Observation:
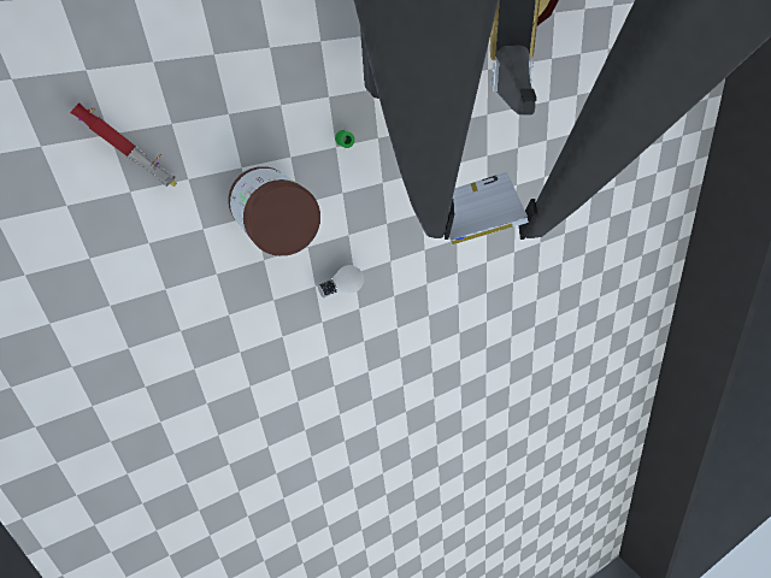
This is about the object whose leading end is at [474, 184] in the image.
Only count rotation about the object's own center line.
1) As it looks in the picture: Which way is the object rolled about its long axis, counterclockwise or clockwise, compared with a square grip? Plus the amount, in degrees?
counterclockwise, 20°
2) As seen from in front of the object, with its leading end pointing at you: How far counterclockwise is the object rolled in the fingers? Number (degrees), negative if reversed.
-20
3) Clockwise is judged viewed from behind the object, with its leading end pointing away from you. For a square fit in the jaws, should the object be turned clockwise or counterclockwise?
clockwise
